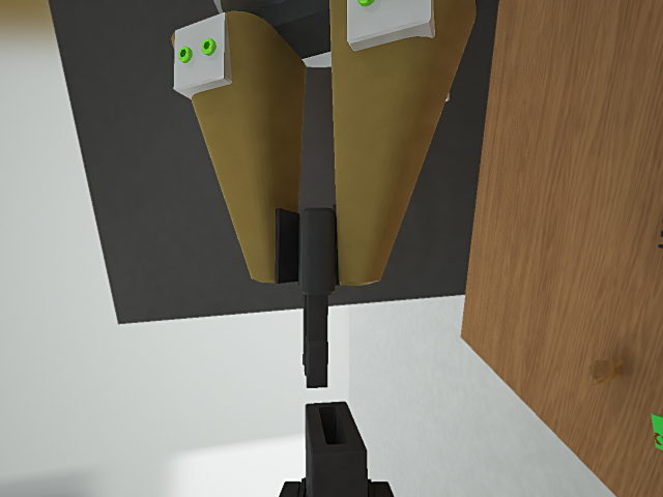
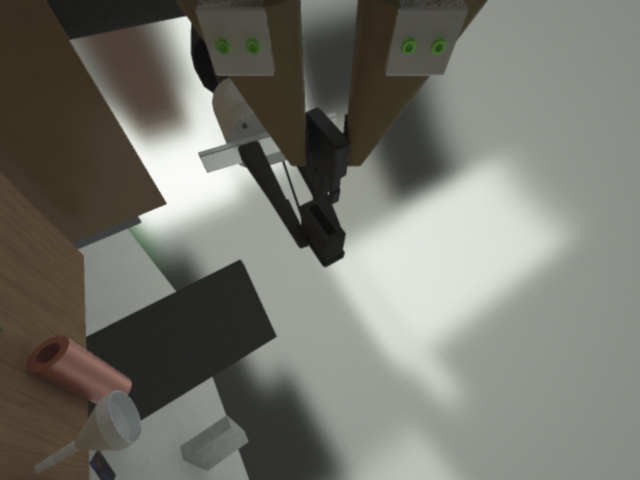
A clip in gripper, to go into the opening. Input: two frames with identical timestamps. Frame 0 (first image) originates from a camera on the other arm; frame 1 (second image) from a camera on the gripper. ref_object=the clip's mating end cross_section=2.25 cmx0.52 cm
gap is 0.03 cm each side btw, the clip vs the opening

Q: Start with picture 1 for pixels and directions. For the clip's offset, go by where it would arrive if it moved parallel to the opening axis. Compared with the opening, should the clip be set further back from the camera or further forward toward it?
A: Further back
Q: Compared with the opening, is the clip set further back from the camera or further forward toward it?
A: Further forward
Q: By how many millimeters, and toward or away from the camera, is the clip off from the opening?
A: 7.2 mm toward the camera.
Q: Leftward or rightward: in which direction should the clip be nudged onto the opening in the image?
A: Rightward
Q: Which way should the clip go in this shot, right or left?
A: It should go right.
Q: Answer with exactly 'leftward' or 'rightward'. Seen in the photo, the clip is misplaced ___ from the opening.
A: leftward
